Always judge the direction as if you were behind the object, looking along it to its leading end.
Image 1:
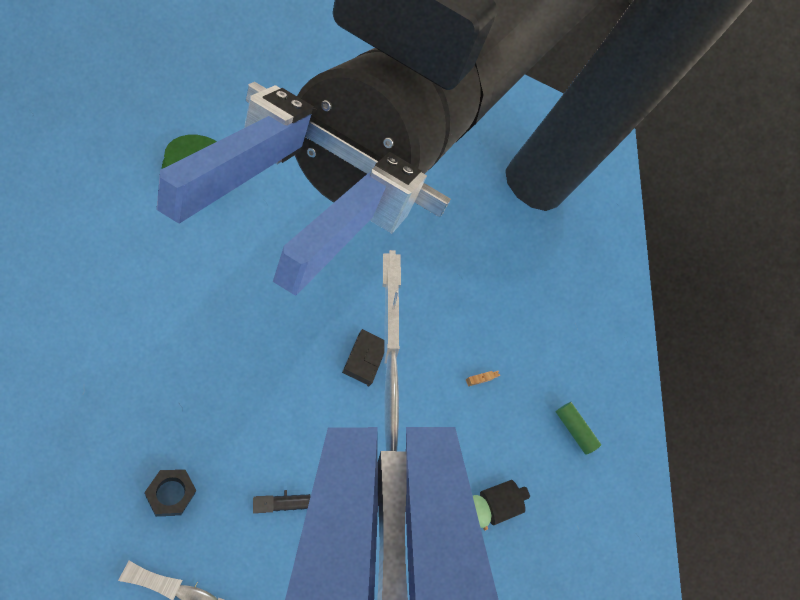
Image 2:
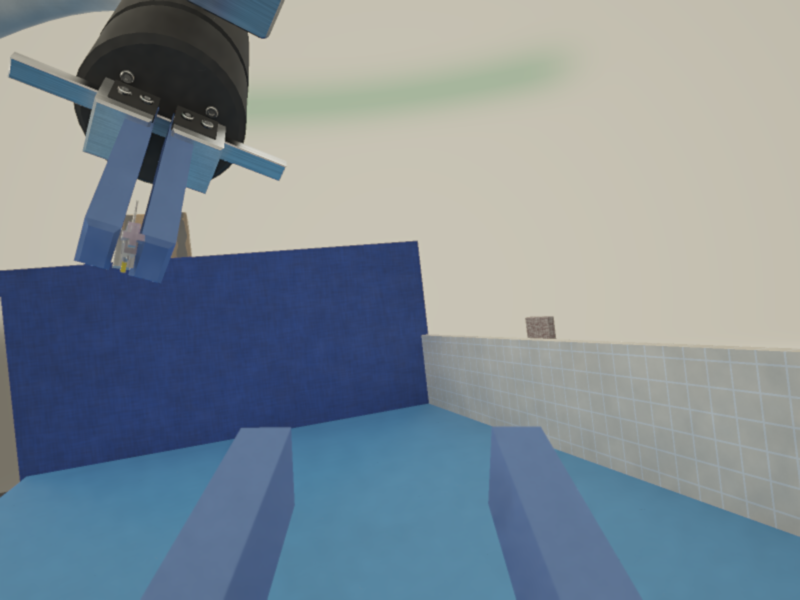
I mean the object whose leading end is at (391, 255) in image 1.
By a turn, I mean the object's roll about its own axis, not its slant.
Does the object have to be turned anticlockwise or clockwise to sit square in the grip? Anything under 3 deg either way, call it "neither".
Anticlockwise
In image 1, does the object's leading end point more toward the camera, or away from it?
Away
